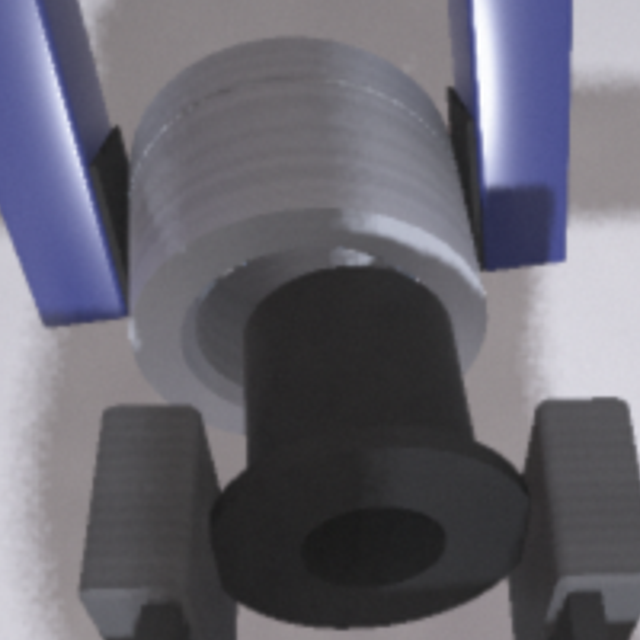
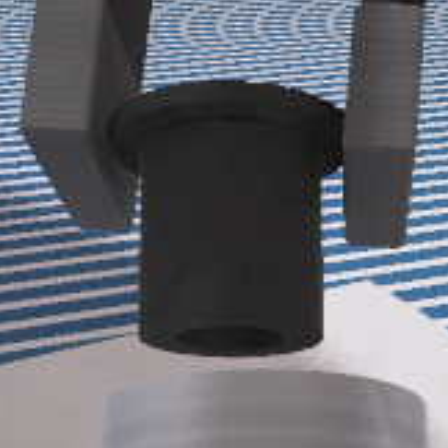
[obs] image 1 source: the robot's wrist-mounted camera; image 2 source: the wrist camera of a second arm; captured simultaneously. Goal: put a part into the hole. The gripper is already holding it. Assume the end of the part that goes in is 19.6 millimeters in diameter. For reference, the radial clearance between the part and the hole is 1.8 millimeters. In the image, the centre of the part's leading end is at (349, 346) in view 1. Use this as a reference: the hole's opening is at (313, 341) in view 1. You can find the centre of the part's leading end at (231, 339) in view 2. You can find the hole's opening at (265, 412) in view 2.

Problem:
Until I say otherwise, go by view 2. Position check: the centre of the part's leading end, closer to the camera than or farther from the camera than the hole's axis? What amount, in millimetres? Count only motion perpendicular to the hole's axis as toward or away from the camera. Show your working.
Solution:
View 2: leading end at (231, 339), hole at (265, 412)
View 1: leading end at (349, 346), hole at (313, 341)
Let g be the gap along the axis, d the offset away from view 2's camera, and s the offset to the right in view 2
s ≈ -3.7 mm
In view 2 it looks 7.8 mm out along the axis: 0.97 g - 0.23 d = 7.8
In view 1 it looks 0.7 mm out along the axis: 0.77 g + 0.64 d + 0.05 s = 0.7
Solving: g = 6.5 mm, d = -6.5 mm
Answer: Closer, 6.5 mm

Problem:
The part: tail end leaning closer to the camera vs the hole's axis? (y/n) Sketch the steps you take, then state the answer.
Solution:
Leading end at (231, 339)
20 mm back along its center line: (231, 156)
If it were straight, that would be at (231, 162)
The difference has a component of 6.6 px closer to the camera
At about 4.09 px/mm, that's 6.6 / 4.09 = 1.6 mm
Its tail end leans asin(1.6 / 20) = 5° that way, so its leading end points farther from the camera
Answer: Yes

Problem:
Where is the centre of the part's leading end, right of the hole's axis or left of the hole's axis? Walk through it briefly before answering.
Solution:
Leading end at (231, 339), hole at (265, 412)
Gap along the axis ≈ 6.5 mm
Pushed straight in, it lands at (231, 398)
Its miss has a component of 34.1 px left
Scale that way ≈ 9.28 px/mm
Offset = 34.1 / 9.28 = 3.7 mm
Answer: Left
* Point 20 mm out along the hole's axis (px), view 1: (332, 510)
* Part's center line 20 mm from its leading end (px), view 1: (370, 522)
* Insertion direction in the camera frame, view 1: [-0.15, -0.86, 0.49]
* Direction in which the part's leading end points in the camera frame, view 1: [-0.14, -0.82, 0.56]
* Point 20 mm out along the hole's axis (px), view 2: (264, 241)
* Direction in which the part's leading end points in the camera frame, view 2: [0.00, 1.00, -0.10]
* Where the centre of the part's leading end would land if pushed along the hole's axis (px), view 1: (342, 293)
